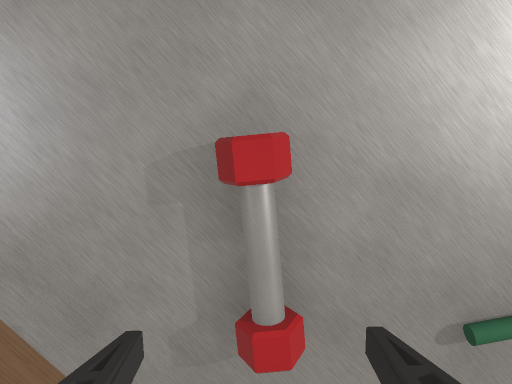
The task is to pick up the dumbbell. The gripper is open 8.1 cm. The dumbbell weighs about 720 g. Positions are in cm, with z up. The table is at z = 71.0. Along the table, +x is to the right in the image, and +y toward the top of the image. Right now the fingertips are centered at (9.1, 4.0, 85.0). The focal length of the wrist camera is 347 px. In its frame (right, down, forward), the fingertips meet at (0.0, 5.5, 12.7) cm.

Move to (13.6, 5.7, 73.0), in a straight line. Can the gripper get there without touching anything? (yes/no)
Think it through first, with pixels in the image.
Path of the gripper's tip: (254, 341) to (318, 218)
Height above the table: 14.0 cm to 2.0 cm
After 11.6 cm, a finger hits the dumbbell at (253, 218).
Answer: no
